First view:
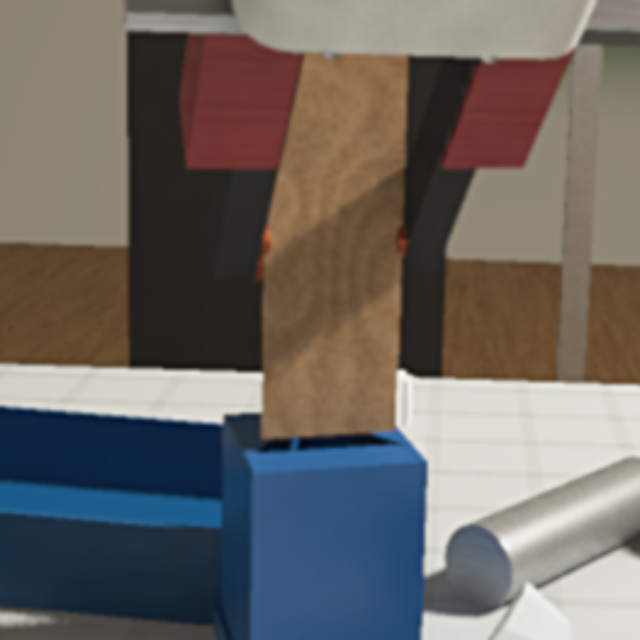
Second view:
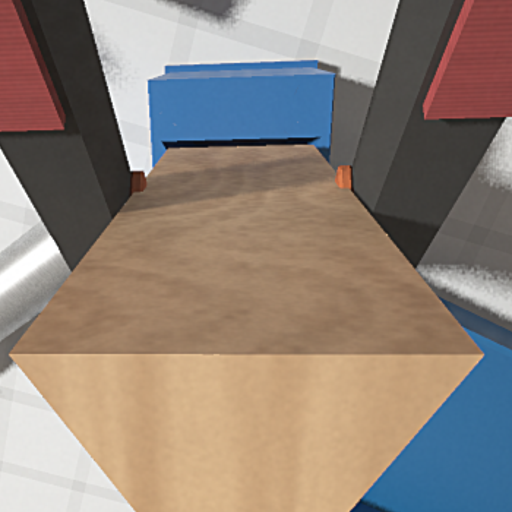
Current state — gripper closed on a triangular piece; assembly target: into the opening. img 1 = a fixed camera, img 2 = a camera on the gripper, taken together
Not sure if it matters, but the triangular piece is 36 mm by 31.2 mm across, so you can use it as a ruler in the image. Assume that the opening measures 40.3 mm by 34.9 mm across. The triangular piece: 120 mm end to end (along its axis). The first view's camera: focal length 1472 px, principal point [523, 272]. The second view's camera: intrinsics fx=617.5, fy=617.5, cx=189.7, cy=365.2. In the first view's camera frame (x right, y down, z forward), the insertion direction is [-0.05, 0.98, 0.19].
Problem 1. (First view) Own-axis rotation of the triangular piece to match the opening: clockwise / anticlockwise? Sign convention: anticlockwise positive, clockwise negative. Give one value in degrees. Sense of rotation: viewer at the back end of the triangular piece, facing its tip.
0.0
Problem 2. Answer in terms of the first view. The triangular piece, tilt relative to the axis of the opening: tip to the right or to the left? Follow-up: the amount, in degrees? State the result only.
Left, 0.1°
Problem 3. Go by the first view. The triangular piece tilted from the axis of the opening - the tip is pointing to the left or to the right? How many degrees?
Left, 0.1°
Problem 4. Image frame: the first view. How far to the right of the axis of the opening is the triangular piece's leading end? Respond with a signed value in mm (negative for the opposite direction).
0.0
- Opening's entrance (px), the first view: [321, 435]
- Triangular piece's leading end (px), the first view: [321, 423]
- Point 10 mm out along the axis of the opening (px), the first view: [322, 400]
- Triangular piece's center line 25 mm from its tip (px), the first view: [323, 333]
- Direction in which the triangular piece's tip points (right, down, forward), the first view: [-0.05, 0.98, 0.20]
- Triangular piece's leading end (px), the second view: [240, 189]
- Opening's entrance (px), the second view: [240, 186]
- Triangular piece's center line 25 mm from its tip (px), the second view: [239, 211]
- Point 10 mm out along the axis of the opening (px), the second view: [240, 194]
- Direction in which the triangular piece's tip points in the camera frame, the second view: [0.07, -0.45, 0.89]
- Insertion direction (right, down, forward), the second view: [0.07, -0.45, 0.89]
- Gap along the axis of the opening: 3.6 mm
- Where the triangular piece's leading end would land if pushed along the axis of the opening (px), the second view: [240, 186]
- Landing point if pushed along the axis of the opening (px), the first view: [321, 435]
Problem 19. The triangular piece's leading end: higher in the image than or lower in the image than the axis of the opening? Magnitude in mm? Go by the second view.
Lower, 0.1 mm
